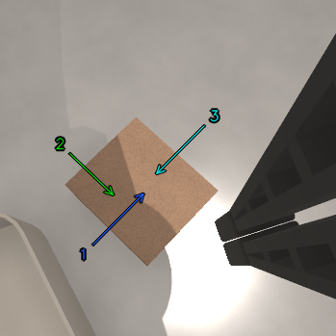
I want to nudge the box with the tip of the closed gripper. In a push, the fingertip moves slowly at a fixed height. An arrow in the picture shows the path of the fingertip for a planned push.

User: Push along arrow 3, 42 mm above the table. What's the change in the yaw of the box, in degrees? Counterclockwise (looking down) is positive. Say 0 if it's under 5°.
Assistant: 0
